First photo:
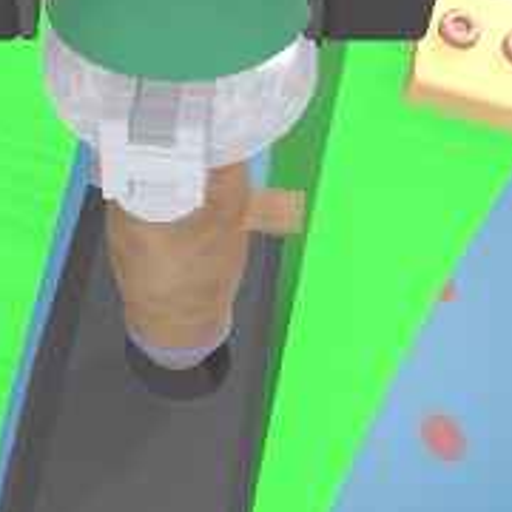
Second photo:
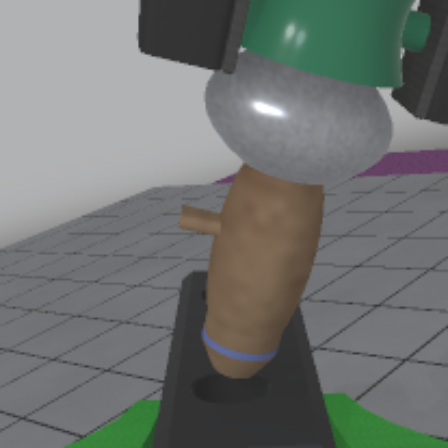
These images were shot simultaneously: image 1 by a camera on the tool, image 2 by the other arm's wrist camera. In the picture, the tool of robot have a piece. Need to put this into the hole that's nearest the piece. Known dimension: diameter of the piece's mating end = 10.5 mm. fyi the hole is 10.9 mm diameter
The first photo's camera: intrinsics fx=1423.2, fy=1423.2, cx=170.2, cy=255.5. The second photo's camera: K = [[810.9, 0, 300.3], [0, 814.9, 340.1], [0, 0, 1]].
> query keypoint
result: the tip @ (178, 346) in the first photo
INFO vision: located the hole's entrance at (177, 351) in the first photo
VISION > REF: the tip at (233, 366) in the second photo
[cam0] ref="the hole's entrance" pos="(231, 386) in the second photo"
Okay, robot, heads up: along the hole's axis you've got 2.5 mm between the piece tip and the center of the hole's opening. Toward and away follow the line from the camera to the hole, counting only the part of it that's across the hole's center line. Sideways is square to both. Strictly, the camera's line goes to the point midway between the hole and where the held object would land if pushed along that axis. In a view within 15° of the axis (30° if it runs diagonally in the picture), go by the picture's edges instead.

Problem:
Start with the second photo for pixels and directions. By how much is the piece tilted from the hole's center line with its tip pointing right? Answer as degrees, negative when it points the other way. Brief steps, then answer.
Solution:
Tip at (233, 366)
30 mm back along its center line: (287, 159)
If it were straight, that would be at (225, 146)
The difference has a component of 60.6 px right
At about 8.04 px/mm, that's 60.6 / 8.04 = 7.5 mm
Its rear end leans asin(7.5 / 30) = 14° that way, so its tip points left
Answer: -14

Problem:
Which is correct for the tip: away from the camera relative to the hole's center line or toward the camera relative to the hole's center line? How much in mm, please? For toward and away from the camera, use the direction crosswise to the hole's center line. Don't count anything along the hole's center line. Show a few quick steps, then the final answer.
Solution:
The second photo: tip at (233, 366), hole at (231, 386)
The first photo: tip at (178, 346), hole at (177, 351)
Let g be the gap along the axis, d the offset away from the second photo's camera, and s the offset to the right in the second photo
s ≈ 0.4 mm
In the second photo it looks 2.7 mm out along the axis: 0.91 g + 0.41 d = 2.7
In the first photo it looks 0.5 mm out along the axis: 0.56 g - 0.81 d - 0.18 s = 0.5
Solving: g = 2.5 mm, d = 1.0 mm
Answer: 1.0 mm away

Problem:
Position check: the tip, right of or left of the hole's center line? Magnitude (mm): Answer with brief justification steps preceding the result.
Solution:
Tip at (233, 366), hole at (231, 386)
Gap along the axis ≈ 2.5 mm
Pushed straight in, it lands at (234, 383)
Its miss has a component of 3.0 px right
Scale that way ≈ 7.18 px/mm
Offset = 3.0 / 7.18 = 0.4 mm
Answer: 0.4 mm right

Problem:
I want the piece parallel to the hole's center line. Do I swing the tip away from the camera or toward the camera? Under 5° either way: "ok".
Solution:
Toward
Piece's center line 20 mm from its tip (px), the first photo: (178, 199)
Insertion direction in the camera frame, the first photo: [-0.23, 0.57, 0.79]
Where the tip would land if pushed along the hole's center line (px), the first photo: (172, 358)
